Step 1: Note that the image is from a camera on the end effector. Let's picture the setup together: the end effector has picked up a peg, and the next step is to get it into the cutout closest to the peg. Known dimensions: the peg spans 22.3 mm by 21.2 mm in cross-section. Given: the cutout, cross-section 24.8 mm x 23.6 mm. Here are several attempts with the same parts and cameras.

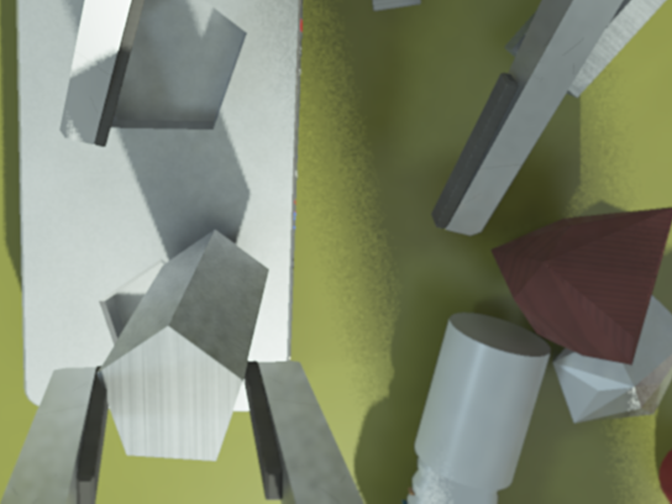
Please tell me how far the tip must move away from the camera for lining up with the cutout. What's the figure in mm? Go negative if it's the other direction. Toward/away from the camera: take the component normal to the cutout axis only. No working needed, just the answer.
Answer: 12.6
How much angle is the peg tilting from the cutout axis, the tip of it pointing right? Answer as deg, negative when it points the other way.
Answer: 8
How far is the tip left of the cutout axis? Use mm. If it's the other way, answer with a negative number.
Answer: -10.9
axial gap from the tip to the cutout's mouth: 8.5 mm

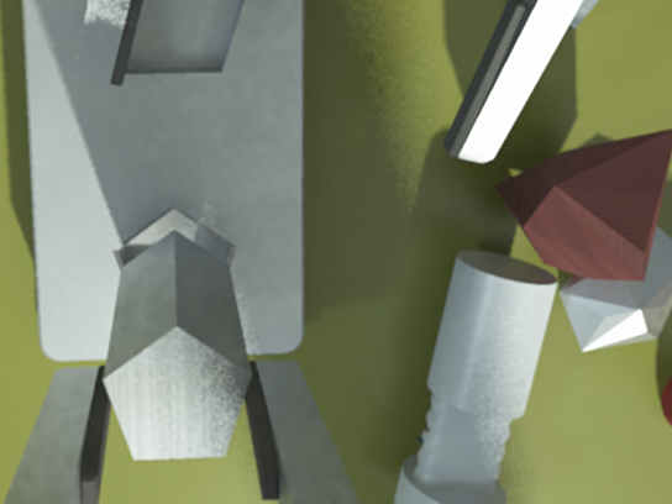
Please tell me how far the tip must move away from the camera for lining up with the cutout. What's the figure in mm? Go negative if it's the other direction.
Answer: 0.0
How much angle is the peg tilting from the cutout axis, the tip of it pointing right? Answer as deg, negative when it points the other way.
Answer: 0
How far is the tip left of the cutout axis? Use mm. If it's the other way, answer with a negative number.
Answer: 0.0
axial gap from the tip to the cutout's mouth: 10.1 mm

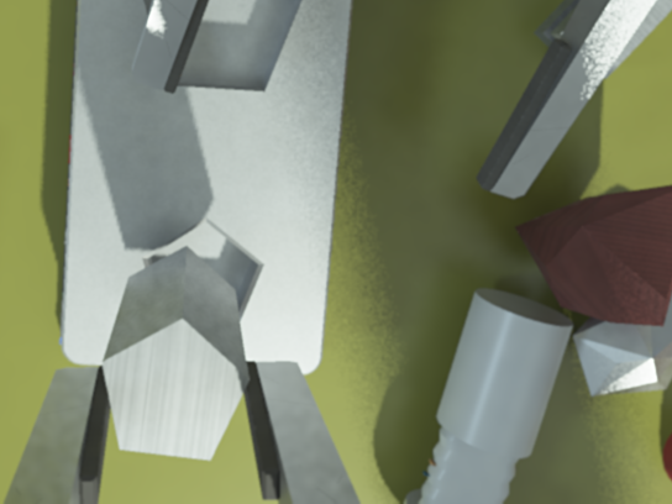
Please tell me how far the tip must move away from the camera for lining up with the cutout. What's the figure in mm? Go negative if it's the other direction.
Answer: -0.1
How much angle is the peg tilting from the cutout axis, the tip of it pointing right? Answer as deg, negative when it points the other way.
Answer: 2
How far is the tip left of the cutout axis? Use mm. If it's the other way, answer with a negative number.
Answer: 5.2
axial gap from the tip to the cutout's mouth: 12.2 mm

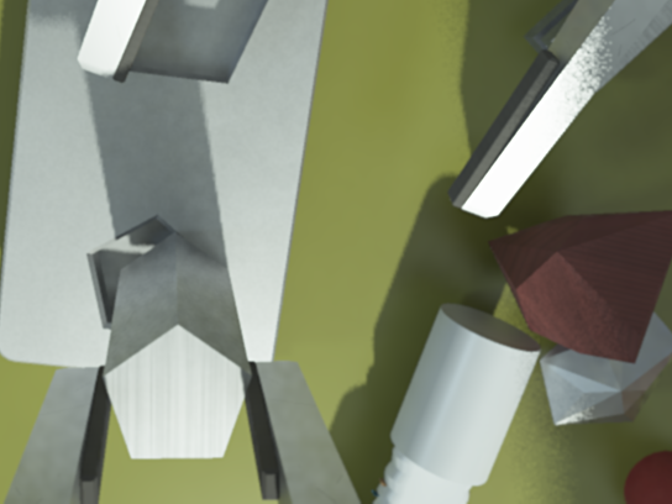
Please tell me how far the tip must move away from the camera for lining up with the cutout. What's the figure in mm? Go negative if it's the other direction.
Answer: -1.1
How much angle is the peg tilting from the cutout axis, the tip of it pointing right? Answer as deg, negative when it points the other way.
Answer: 0
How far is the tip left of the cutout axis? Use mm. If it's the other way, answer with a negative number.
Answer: -5.3
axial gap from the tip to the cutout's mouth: 0.3 mm

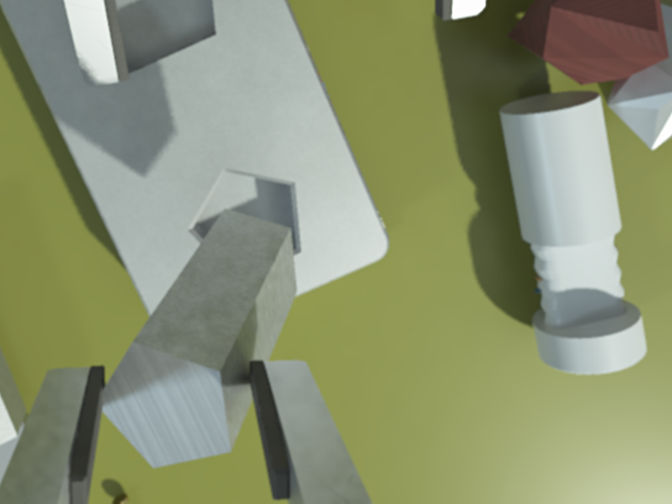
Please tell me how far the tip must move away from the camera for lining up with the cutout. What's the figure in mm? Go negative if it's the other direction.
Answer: -0.4
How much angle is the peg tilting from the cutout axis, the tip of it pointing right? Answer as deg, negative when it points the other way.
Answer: 21
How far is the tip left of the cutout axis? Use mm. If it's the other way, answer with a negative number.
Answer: 2.2
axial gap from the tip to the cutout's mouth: 24.9 mm

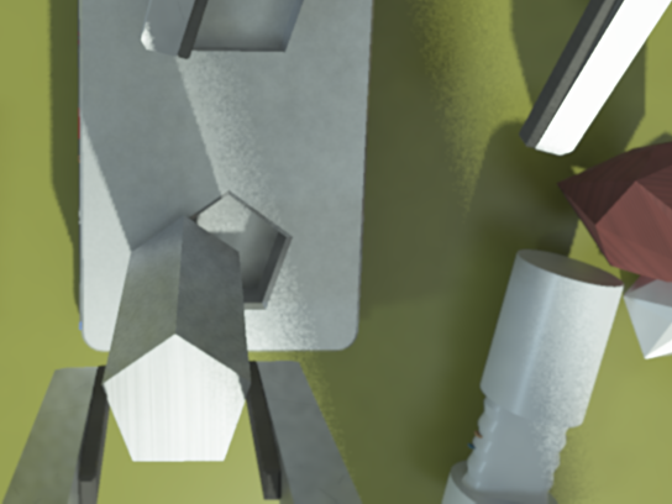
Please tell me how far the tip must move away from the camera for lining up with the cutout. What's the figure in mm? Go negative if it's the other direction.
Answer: -0.9
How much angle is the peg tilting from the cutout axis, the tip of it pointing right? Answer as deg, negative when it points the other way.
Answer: 3
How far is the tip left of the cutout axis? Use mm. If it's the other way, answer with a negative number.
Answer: 9.0
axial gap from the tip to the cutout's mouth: 1.2 mm

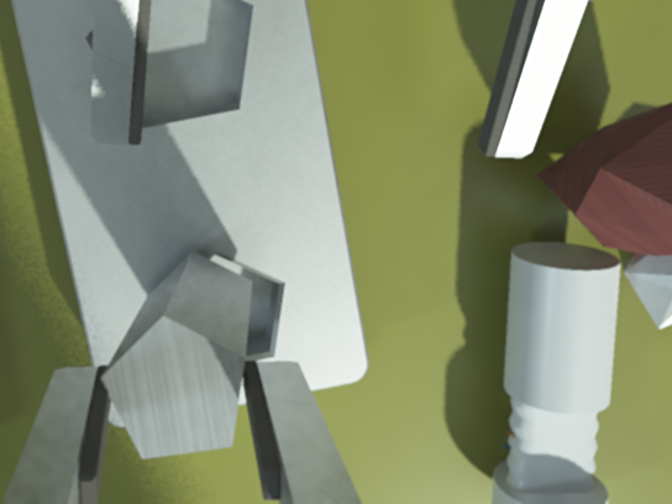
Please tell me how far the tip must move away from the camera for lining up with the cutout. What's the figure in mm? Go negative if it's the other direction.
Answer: 3.9
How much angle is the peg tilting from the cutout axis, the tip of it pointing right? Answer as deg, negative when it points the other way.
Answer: 5
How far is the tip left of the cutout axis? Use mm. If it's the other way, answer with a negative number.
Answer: 4.8
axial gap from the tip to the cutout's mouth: 3.9 mm

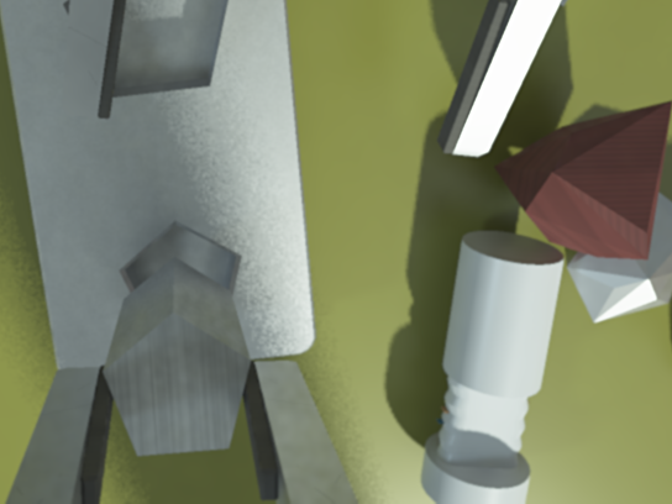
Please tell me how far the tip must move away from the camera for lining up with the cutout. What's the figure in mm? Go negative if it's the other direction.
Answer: -1.9
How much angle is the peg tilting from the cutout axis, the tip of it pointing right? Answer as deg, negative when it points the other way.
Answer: 0
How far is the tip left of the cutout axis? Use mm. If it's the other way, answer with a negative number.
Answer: 1.2
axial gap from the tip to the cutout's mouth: 11.6 mm
